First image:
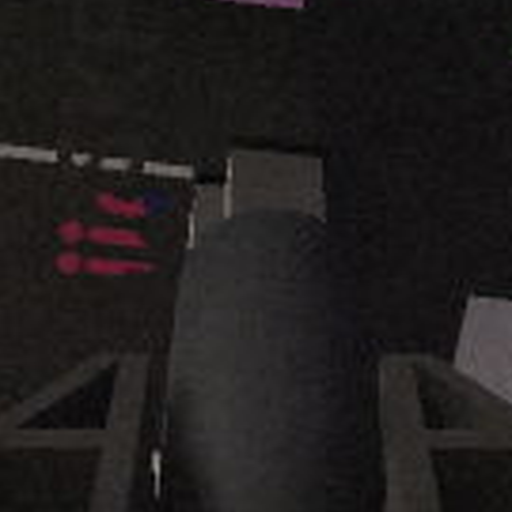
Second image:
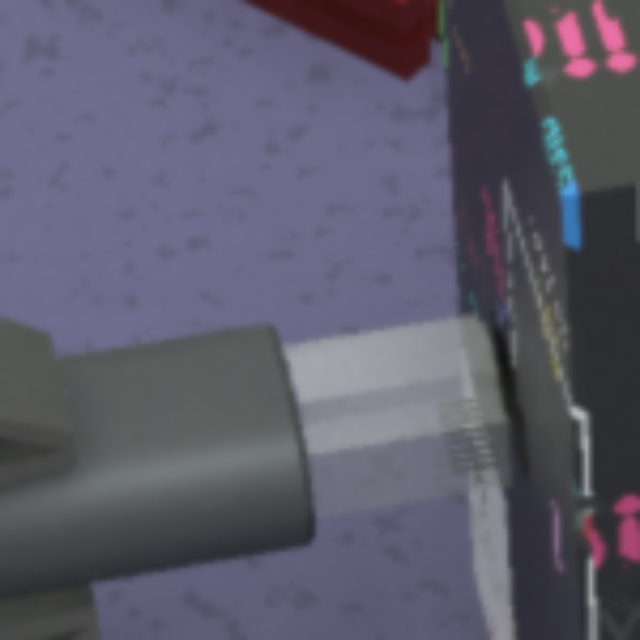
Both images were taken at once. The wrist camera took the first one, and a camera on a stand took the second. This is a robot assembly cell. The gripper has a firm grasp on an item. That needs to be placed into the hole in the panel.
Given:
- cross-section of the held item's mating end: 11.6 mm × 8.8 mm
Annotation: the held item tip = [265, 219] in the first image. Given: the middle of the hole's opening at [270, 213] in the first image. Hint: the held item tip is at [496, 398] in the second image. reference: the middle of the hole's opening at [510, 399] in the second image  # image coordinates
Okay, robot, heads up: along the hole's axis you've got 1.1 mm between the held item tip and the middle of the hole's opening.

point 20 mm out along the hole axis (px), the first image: [270, 357]
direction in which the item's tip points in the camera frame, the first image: [0.00, -0.44, 0.90]
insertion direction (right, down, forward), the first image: [0.00, -0.44, 0.90]
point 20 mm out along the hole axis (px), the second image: [241, 444]
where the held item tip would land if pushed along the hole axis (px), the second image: [510, 396]
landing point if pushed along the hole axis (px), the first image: [265, 213]
